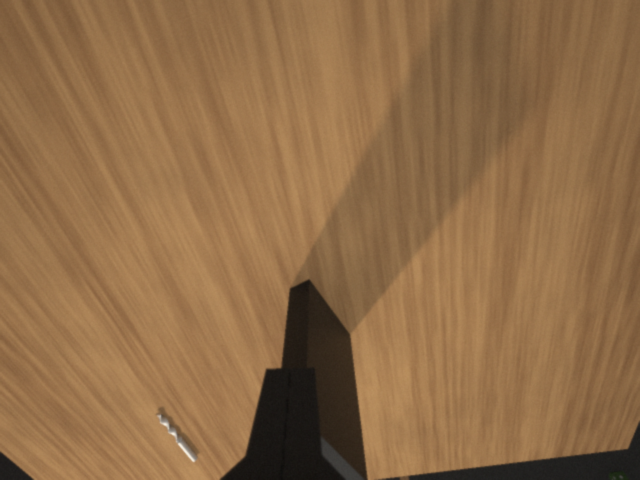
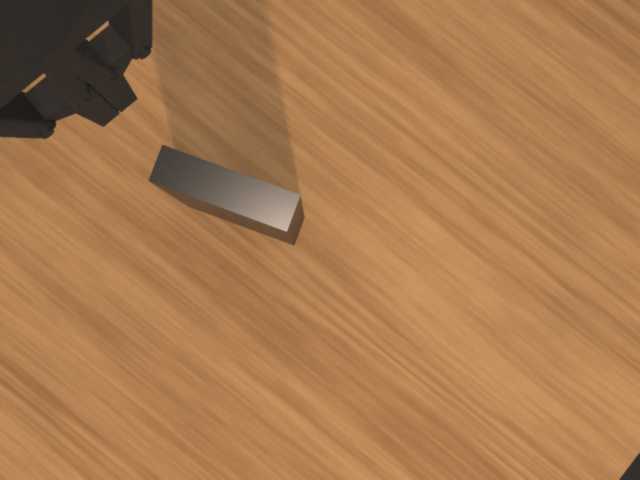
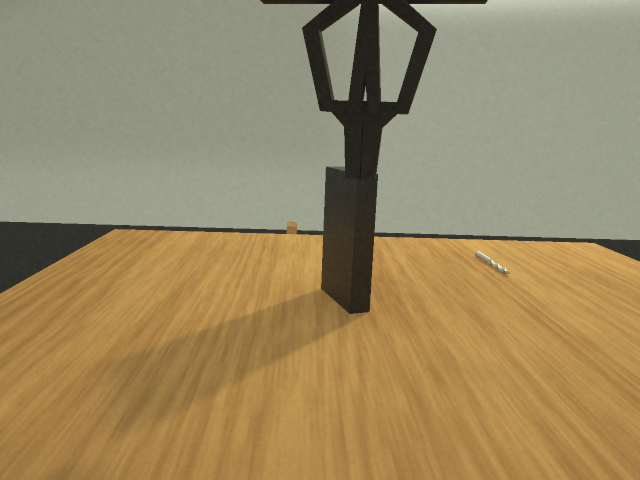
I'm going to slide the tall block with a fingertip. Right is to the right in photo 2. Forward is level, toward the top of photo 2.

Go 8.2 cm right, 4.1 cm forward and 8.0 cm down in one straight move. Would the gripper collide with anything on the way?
No.
